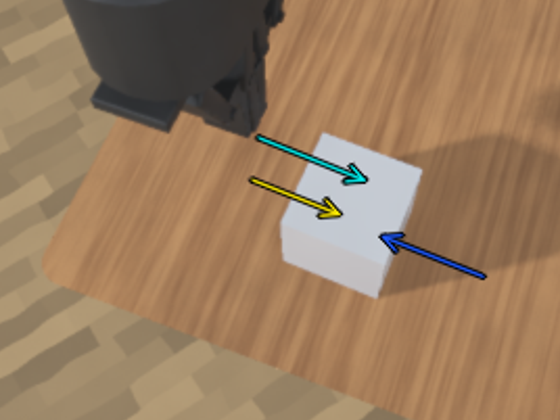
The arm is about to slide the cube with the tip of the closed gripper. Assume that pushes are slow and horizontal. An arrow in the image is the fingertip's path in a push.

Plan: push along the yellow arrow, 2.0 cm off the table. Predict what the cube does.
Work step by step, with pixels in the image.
The push goes from (252, 180) to (338, 214).
In the image, it goes mostly right.
The center of mass is at (350, 216).
The push's line passes through the center of mass.
Pushing right, through the center of mass, slides it with almost no turn.
Answer: It slides along with almost no turn.
